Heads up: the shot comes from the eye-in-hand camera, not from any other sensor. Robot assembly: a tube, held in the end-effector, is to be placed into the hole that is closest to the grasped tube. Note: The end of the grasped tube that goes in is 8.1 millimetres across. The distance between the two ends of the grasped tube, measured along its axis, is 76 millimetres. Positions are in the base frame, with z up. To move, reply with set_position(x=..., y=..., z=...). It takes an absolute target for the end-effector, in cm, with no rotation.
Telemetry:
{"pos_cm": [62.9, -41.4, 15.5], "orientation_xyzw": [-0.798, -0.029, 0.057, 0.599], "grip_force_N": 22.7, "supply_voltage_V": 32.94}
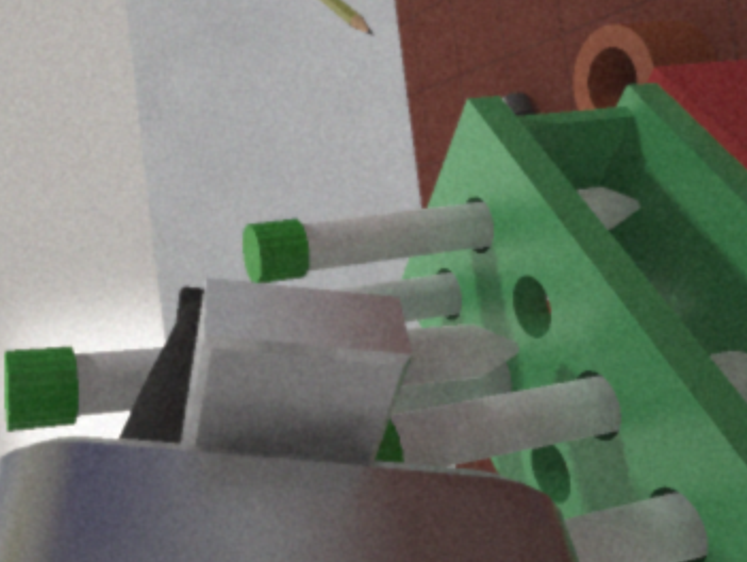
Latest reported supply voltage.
32.94 V
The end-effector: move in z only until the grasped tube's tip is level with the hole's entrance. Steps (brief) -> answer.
Now at [62.9, -41.4, 15.5]
Move by [0.0, 0.0, -0.8]
x: 62.9 + 0.0 = 62.9
y: -41.4 + 0.0 = -41.4
z: 15.5 - 0.8 = 14.7
Final answer: set_position(x=62.9, y=-41.4, z=14.7)
